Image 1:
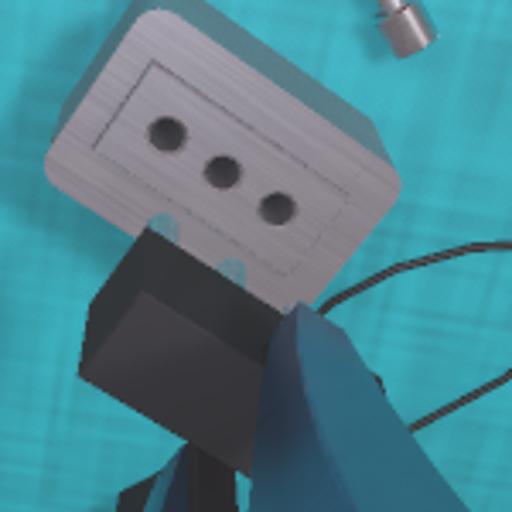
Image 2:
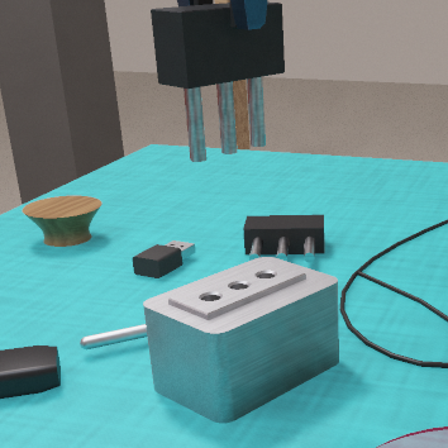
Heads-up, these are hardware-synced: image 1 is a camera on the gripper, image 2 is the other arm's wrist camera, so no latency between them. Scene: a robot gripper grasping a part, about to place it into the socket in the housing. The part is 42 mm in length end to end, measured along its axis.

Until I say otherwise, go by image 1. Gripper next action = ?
It's lined up and straight, so guide it straight in.
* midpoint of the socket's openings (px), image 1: [222, 174]
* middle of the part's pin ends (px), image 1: [231, 272]
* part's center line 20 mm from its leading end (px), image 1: [236, 334]
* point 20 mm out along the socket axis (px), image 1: [226, 214]
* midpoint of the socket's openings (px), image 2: [239, 285]
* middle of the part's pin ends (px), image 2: [229, 152]
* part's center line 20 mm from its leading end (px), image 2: [224, 84]
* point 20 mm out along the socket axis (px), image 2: [235, 226]
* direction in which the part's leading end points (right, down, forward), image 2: [0.00, 0.90, 0.43]
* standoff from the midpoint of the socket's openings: 43.4 mm
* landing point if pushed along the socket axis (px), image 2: [239, 285]
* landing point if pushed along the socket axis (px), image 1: [222, 174]
